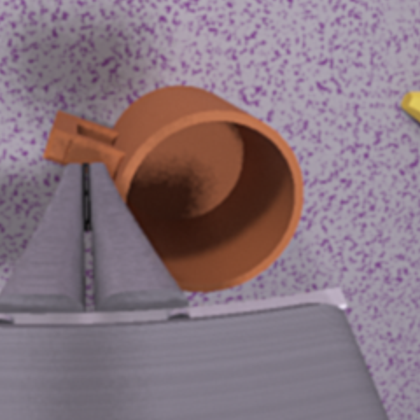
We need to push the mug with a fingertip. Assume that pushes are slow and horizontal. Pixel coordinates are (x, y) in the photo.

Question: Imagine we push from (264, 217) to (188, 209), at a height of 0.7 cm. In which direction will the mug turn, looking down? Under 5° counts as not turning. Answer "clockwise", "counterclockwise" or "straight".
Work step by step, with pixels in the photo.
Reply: In the photo, it goes mostly left.
The center of mass is at (177, 170). Projected to the push's height, it's at (168, 156).
The push's line passes below the center of mass.
Pushing left, below the center of mass, turns it clockwise.
Answer: clockwise
